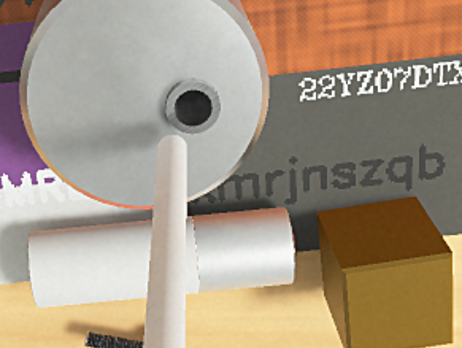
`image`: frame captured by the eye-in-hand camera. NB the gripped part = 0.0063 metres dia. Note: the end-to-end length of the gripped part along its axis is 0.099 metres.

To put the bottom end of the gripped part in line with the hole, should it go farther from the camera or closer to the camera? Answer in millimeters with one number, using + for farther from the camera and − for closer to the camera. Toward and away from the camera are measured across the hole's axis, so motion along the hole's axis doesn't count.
-5.8
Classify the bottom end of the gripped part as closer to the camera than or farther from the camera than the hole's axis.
farther
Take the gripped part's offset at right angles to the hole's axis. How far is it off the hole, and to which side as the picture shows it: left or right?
5.9 mm to the left
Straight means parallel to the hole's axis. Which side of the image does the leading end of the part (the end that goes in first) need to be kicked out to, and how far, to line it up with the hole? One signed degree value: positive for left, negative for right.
4°
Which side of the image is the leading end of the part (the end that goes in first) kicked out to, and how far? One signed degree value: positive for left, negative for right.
-4°
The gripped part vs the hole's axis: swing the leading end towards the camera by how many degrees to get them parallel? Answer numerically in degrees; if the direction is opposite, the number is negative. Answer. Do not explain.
-1
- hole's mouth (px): (193, 108)
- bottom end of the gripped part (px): (172, 147)
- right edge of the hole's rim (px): (212, 105)
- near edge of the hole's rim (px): (190, 90)
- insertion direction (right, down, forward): [-0.03, -0.47, 0.88]
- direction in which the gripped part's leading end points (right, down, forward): [0.04, -0.50, 0.87]
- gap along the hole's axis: 6.5 mm
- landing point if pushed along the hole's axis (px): (170, 136)
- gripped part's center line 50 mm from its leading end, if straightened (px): (186, 260)
